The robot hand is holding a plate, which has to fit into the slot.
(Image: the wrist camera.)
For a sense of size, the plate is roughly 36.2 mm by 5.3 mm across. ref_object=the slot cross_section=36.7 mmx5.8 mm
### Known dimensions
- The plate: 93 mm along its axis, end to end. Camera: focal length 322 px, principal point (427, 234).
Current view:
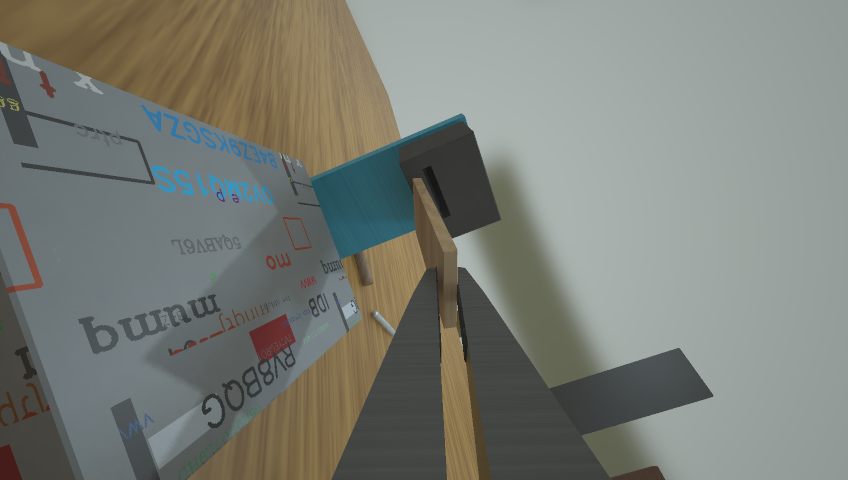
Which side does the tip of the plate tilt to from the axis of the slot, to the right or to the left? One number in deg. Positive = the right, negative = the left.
-5.1
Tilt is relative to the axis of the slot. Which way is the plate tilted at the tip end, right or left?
Left
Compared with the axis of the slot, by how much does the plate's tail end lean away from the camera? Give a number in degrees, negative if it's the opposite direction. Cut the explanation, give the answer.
-1.2
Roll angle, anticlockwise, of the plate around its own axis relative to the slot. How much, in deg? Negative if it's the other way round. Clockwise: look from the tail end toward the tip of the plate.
-20.2
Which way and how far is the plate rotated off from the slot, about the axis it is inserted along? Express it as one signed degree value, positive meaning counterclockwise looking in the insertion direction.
-20.2°
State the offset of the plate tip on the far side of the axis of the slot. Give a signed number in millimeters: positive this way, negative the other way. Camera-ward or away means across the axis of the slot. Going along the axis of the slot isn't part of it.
4.5
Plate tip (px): (418, 205)
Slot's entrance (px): (437, 193)
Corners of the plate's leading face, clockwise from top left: (412, 178), (421, 177), (423, 230), (415, 231)
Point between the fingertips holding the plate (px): (445, 273)
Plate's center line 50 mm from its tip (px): (431, 241)
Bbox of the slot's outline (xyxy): [422, 165, 451, 218]
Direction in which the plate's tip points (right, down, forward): [-0.16, -0.44, 0.89]
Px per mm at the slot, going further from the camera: 1.5
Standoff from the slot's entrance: 2.6 mm
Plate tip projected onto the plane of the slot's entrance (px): (417, 203)
